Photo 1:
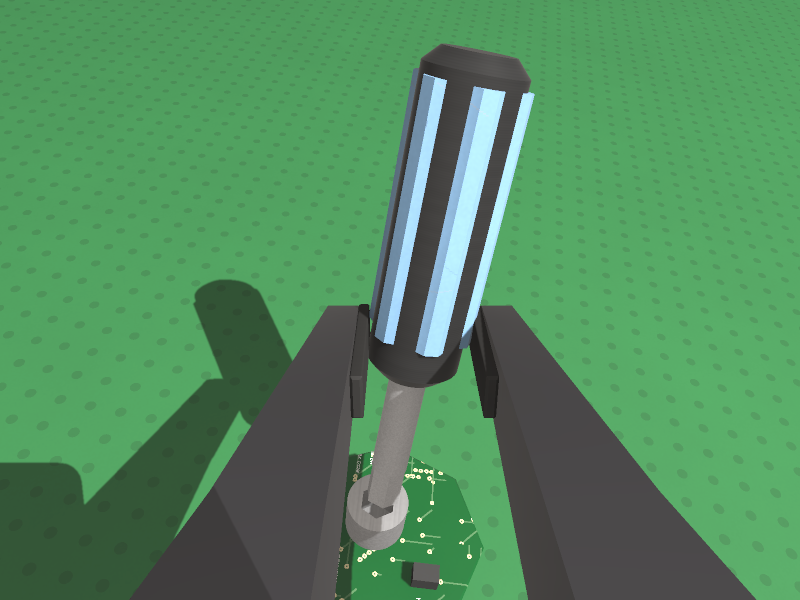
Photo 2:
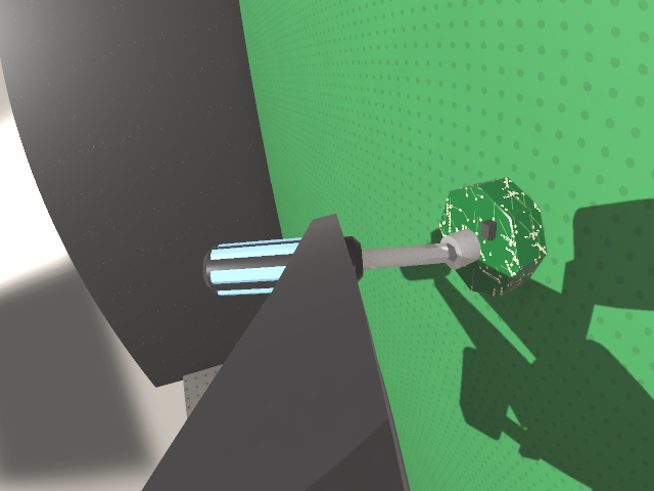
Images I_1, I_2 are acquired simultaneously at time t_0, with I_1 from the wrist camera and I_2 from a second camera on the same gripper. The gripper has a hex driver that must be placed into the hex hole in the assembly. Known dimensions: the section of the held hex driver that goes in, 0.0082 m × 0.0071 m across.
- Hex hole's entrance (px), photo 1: (378, 501)
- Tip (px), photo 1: (382, 497)
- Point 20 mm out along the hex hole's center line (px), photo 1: (384, 459)
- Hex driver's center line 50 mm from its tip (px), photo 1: (422, 312)
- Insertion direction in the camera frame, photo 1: [-0.10, 0.69, 0.72]
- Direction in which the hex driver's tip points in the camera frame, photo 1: [-0.18, 0.89, 0.41]
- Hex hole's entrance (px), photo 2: (450, 252)
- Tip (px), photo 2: (446, 252)
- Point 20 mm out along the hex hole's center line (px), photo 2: (412, 267)
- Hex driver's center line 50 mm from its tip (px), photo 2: (327, 262)
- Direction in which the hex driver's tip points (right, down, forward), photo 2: [1.00, -0.08, -0.05]
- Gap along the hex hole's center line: 2.3 mm
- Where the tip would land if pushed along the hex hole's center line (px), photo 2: (450, 250)
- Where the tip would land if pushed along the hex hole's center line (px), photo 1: (381, 501)

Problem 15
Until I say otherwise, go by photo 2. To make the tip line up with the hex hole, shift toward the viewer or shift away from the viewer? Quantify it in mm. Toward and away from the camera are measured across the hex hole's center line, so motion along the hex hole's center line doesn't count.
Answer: Away, 0.5 mm

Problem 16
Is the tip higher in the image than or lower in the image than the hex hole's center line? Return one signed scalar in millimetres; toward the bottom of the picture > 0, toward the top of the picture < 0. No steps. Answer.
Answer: -0.7

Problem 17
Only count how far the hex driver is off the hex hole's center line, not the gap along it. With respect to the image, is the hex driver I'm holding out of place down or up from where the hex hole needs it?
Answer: up

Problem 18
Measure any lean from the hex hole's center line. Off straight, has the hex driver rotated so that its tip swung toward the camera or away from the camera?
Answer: Toward the camera

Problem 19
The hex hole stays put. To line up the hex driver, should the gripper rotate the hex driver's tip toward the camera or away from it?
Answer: Rotate the tip 15° away from the camera.

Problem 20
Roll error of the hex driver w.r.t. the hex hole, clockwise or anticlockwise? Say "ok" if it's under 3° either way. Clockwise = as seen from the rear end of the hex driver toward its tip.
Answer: Anticlockwise

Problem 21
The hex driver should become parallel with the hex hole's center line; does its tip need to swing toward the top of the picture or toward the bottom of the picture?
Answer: Up

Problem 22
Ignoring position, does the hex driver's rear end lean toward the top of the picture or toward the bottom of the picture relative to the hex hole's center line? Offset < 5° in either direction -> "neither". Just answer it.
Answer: Up
